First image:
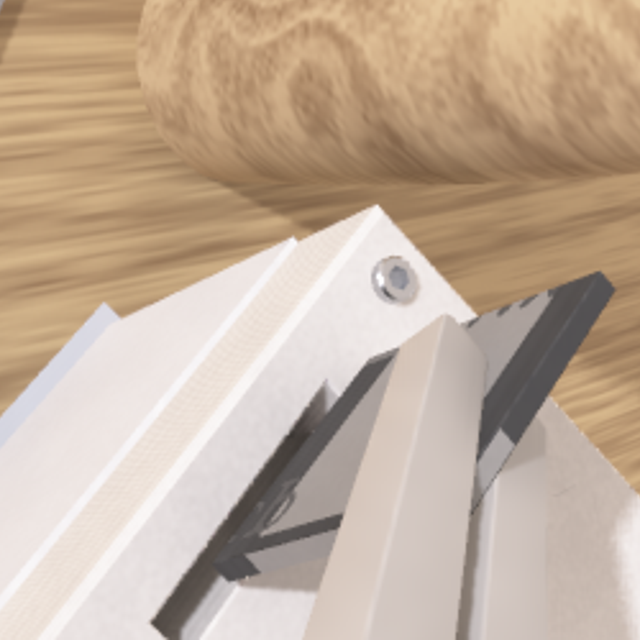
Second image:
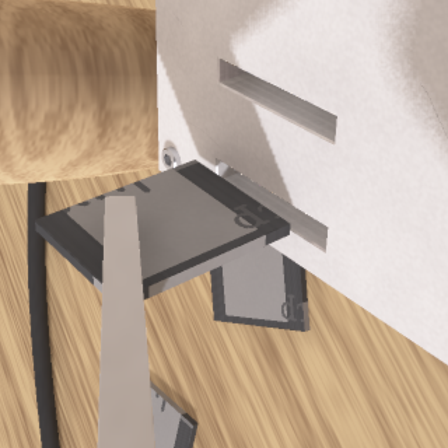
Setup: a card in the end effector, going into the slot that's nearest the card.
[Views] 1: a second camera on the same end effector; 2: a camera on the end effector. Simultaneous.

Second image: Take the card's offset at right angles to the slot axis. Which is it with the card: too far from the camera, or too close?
Too far from the camera, 3.8 mm.
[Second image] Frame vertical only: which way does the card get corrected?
Toward the bottom
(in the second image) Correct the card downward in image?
Yes
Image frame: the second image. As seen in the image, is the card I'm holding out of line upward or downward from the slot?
upward
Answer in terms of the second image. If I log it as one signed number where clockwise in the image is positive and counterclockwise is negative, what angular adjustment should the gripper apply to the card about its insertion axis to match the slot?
-2°
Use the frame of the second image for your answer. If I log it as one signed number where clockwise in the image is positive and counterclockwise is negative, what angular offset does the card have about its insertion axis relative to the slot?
2°
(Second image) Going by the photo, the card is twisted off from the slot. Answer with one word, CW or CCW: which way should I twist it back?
CCW
